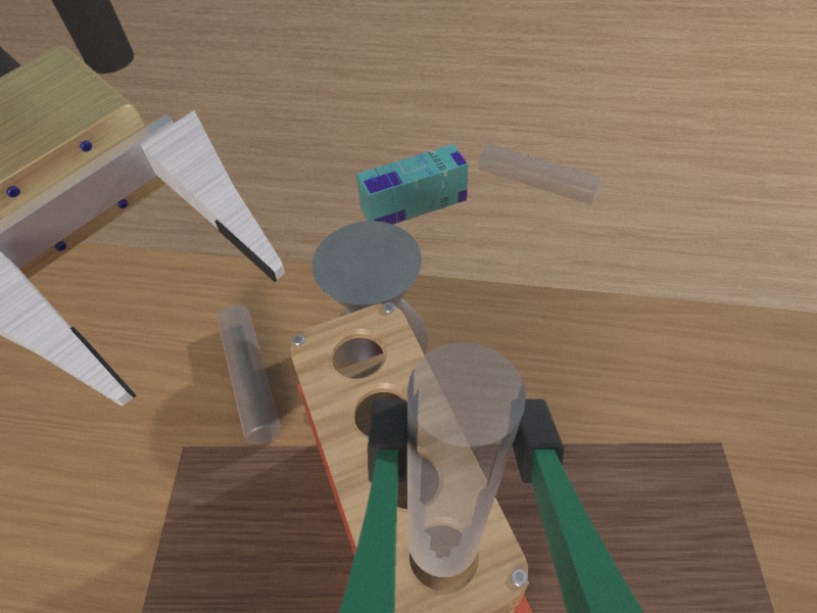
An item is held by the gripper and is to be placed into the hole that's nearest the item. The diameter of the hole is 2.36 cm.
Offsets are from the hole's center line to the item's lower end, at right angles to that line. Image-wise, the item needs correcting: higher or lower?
Higher

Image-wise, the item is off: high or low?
Low

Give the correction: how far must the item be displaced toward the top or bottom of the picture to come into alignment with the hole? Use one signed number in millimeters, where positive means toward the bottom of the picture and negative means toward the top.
-3.9 mm

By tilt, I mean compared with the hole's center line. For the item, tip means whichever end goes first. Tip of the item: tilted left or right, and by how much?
Left by 3°

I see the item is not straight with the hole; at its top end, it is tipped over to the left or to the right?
It is tipped to the right.

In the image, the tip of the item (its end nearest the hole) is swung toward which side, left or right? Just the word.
left
